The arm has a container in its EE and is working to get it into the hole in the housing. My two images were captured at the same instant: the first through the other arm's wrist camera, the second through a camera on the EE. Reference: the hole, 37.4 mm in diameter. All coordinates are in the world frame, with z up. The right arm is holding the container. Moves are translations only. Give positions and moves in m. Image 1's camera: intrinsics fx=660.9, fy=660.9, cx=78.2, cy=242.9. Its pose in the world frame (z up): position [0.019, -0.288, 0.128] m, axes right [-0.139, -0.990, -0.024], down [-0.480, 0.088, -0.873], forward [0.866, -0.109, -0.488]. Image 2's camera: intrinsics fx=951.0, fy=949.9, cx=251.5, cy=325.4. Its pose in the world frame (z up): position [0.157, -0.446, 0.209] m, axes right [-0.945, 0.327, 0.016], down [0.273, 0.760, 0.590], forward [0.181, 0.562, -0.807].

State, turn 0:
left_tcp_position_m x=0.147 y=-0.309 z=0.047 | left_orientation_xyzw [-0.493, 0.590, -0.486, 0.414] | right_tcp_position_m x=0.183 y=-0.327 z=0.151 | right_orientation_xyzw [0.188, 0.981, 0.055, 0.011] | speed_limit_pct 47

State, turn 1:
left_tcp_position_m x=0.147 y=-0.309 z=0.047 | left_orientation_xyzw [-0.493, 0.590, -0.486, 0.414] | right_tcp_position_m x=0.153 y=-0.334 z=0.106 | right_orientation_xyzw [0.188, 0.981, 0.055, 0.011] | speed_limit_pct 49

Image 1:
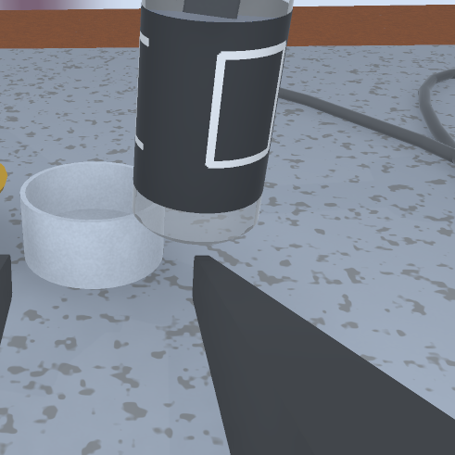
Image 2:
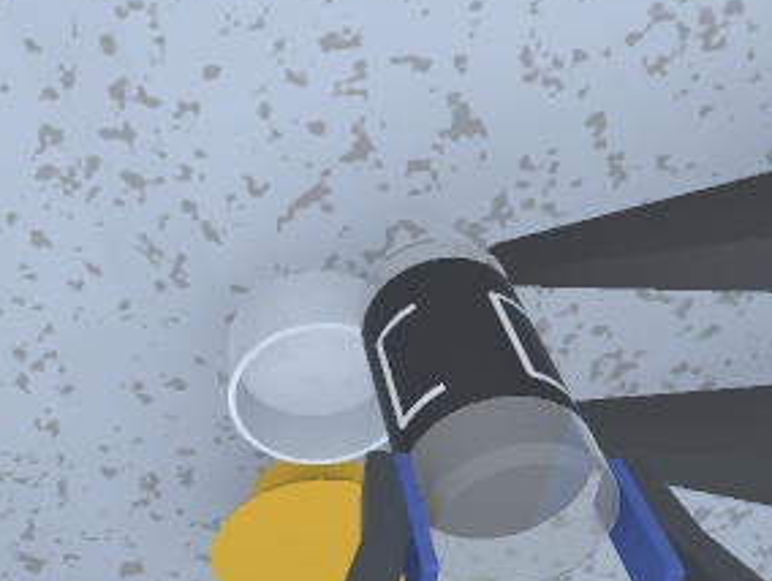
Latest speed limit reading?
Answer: 49%
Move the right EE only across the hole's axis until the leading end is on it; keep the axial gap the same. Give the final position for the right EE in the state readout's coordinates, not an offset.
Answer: x=0.181 y=-0.314 z=0.106
